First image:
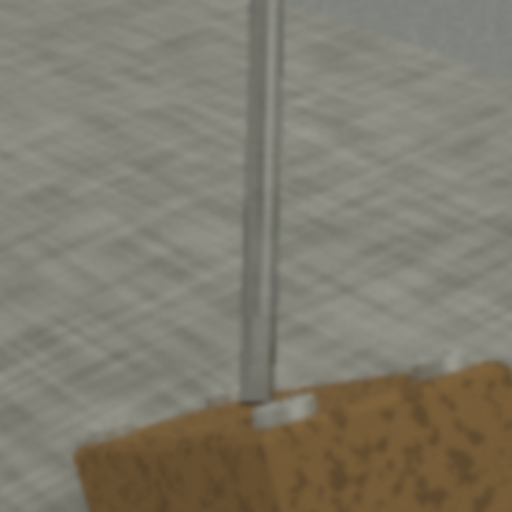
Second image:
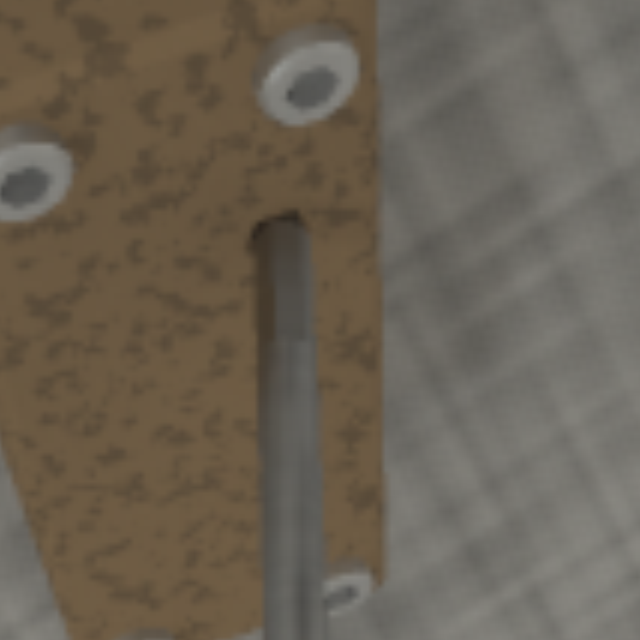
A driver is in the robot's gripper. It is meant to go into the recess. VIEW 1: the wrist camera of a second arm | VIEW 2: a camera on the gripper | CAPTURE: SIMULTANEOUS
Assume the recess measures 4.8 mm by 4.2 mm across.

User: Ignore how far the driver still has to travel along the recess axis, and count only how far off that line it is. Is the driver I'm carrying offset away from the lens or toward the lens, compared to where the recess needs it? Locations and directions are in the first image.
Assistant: It's offset toward the lens.
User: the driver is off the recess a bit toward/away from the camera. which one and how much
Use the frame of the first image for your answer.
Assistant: toward, 1.8 mm
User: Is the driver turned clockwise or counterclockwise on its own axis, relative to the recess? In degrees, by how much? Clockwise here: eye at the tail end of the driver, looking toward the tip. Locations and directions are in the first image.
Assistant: Hard to tell from this view: somewhere between 21° clockwise and 10° counterclockwise. I'd look again from closer, or from another side.
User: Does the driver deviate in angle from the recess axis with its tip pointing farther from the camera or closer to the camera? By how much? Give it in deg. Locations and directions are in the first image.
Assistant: closer, 6°
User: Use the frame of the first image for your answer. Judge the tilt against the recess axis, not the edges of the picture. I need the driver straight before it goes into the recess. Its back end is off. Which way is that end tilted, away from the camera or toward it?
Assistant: Away from the camera.
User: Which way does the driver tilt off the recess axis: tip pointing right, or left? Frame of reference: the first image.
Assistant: left
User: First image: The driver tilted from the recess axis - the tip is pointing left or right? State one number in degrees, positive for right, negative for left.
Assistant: -17
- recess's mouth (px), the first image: [253, 419]
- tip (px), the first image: [256, 404]
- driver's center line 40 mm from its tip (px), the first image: [265, 61]
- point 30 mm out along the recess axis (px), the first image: [181, 166]
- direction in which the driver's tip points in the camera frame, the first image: [-0.03, 1.00, 0.07]
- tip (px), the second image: [282, 236]
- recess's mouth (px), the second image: [277, 237]
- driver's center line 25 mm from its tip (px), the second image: [293, 552]
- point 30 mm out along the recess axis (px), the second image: [437, 589]
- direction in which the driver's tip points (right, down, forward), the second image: [0.00, -0.91, 0.41]
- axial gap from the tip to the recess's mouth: 1.6 mm
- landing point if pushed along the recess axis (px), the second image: [274, 219]
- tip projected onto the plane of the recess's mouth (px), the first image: [260, 418]
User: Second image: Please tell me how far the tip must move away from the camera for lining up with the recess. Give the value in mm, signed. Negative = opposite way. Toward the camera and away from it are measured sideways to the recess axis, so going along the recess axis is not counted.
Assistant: 2.0
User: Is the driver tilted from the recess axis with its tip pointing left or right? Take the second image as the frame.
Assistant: right
